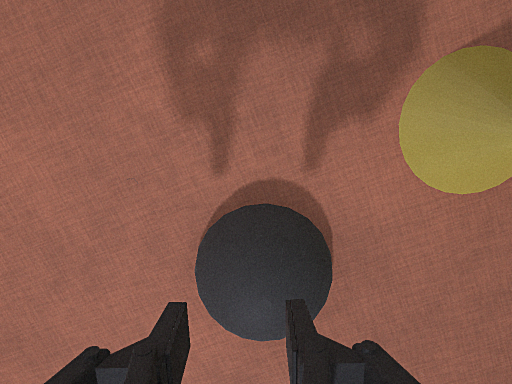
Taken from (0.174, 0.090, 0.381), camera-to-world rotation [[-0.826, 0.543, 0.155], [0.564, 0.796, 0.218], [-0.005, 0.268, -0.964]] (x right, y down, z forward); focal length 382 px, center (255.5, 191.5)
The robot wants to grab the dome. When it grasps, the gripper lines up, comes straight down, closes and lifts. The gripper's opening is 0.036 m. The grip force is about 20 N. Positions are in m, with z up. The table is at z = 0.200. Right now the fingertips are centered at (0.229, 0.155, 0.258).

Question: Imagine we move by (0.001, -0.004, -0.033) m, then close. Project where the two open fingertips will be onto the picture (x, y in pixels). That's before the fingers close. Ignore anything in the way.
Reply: (193, 275) and (273, 273)

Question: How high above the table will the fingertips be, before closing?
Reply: 0.025 m

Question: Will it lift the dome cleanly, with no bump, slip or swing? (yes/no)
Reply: no

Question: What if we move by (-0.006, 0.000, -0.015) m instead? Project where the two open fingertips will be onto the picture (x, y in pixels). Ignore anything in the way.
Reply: (207, 295) and (295, 293)

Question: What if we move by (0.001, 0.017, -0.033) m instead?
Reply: (221, 309) and (298, 307)

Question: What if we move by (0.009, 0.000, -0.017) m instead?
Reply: (177, 311) and (263, 309)

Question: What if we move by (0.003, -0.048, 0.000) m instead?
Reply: (97, 229) and (201, 226)

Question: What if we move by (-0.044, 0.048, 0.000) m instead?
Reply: (357, 358) and (452, 356)
